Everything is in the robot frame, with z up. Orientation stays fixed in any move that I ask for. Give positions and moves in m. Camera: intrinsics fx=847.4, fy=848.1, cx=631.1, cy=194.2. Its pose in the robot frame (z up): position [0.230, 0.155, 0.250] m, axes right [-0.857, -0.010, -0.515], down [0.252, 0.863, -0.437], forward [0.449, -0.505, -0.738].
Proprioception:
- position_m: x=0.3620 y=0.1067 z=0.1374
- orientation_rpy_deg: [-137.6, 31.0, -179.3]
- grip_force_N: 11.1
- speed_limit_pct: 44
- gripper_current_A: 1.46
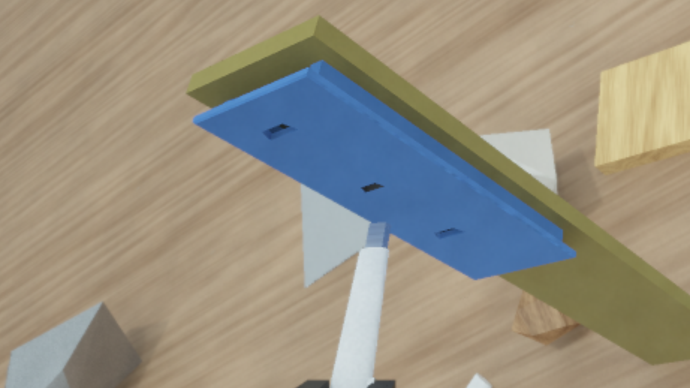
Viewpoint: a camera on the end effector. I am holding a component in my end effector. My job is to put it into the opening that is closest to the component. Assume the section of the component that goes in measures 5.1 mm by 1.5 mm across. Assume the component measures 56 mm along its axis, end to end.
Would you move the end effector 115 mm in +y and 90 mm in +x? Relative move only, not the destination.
x=0.0900 y=0.1150 z=0.0000

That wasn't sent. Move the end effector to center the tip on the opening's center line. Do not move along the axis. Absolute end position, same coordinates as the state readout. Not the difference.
x=0.3595 y=0.1068 z=0.1435
